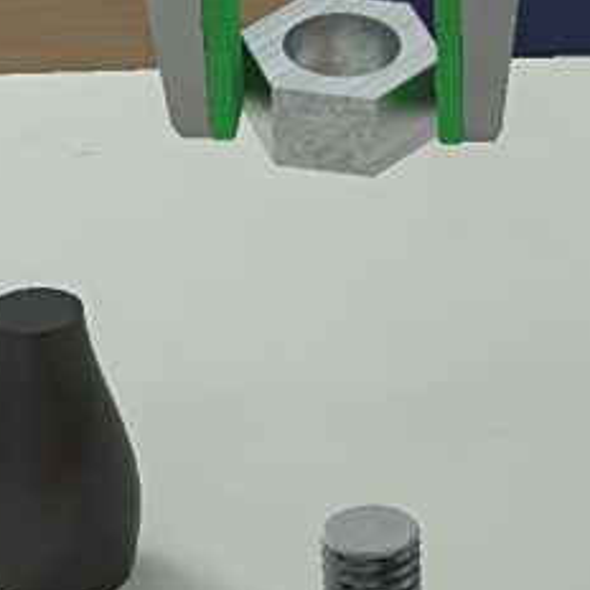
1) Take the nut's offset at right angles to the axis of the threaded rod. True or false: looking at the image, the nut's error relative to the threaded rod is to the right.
False
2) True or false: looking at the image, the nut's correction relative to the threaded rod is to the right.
True
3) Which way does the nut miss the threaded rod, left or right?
left
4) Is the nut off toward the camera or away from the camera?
away from the camera
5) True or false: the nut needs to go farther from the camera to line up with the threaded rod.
False
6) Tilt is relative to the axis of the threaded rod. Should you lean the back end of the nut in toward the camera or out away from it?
away
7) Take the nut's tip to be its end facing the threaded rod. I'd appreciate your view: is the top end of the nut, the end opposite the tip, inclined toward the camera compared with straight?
Yes
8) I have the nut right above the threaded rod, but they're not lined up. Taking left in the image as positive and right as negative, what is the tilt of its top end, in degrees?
-2°
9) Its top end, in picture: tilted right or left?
right
